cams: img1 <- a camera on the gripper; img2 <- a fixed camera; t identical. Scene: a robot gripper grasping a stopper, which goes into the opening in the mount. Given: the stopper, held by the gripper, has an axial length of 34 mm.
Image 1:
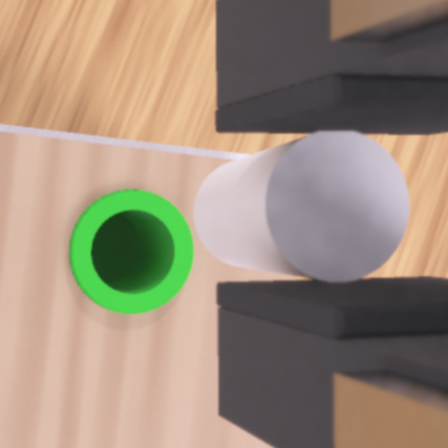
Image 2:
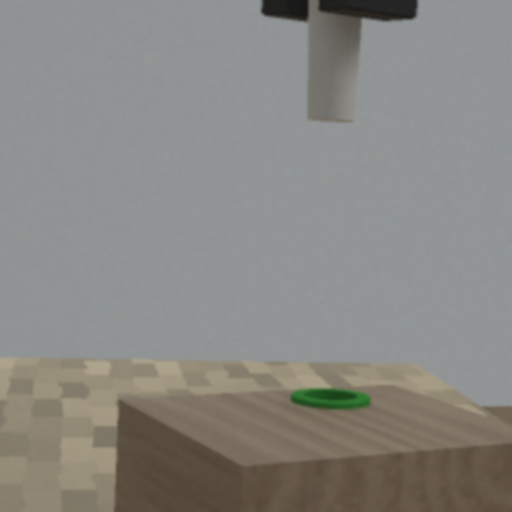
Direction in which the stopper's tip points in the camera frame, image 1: [-0.32, 0.04, 0.95]
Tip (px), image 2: (331, 120)

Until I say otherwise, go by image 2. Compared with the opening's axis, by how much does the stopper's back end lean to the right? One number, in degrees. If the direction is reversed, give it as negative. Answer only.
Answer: -0.7
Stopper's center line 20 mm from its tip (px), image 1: (295, 209)
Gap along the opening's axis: 75.8 mm

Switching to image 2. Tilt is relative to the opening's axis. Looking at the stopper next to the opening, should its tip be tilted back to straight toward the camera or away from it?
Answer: Its tip should be tilted back away from the camera.

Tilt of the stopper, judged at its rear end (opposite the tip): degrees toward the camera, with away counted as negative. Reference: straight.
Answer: -1.5°

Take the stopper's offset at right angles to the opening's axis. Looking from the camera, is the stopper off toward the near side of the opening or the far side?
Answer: Far side

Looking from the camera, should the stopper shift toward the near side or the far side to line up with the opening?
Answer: Near side
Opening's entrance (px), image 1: (133, 251)
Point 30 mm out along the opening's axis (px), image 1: (167, 258)
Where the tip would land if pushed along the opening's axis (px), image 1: (135, 210)
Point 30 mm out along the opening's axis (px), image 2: (336, 287)
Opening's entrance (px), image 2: (330, 395)
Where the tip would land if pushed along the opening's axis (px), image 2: (317, 390)
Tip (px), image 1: (246, 213)
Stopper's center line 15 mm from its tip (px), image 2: (333, 65)
